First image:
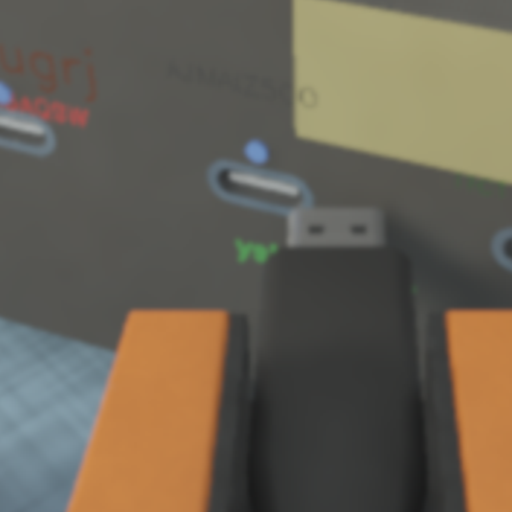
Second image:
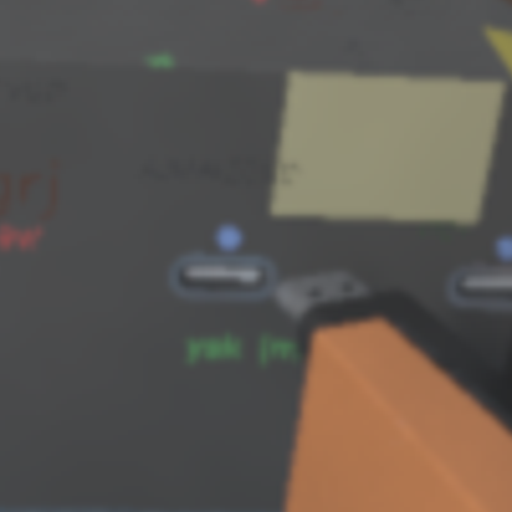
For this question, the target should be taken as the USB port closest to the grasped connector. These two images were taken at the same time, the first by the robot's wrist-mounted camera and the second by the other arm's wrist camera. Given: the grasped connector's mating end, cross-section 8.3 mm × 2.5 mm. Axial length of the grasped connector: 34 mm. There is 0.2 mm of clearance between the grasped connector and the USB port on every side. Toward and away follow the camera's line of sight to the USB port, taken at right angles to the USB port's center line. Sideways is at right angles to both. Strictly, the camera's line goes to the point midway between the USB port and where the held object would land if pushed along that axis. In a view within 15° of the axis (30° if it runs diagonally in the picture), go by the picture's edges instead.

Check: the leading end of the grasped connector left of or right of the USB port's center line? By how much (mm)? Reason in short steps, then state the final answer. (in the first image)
Tip at (337, 216), USB port at (259, 188)
Gap along the axis ≈ 1.6 mm
Pushed straight in, it lands at (343, 206)
Its miss has a component of 79.7 px right
Scale that way ≈ 11.2 px/mm
Offset = 79.7 / 11.2 = 7.1 mm
=> 7.1 mm right
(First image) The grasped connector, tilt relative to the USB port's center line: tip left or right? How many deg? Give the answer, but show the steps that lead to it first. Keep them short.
Tip at (337, 216)
20 mm back along its center line: (337, 391)
If it were straight, that would be at (239, 375)
The difference has a component of 89.0 px right
At about 13.74 px/mm, that's 89.0 / 13.74 = 6.5 mm
Its back end leans asin(6.5 / 20) = 19° that way, so its tip points left
=> 19° left
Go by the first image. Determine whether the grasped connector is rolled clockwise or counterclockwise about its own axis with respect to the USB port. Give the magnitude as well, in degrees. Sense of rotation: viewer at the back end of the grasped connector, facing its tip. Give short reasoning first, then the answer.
Across its tip, its midline runs from (290, 216) to (384, 216)
Matched to the USB port, that would run from (290, 216) to (384, 216)
So it's rolled about 0°
=> 0°
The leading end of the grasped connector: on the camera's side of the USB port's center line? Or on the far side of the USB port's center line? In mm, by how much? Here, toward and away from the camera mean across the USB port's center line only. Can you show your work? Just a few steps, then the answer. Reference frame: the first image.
The first image: tip at (337, 216), USB port at (259, 188)
The second image: tip at (311, 286), USB port at (223, 277)
Let g be the gap along the axis, d the offset away from the first image's camera, and s the offset to the right in the first image
s ≈ 7.1 mm
In the first image it looks -2.0 mm out along the axis: 0.69 g + 0.72 d - 0.03 s = -2.0
In the second image it looks 7.7 mm across the axis (right is positive): -0.74 d + 0.68 s = 7.7
Solving: g = 1.5 mm, d = -3.9 mm
=> 3.9 mm to the camera's side
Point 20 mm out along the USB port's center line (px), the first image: (152, 335)
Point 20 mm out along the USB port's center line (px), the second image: (253, 386)
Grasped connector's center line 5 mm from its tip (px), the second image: (339, 311)
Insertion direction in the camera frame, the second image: [-0.09, -0.55, 0.83]
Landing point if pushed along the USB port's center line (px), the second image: (308, 278)
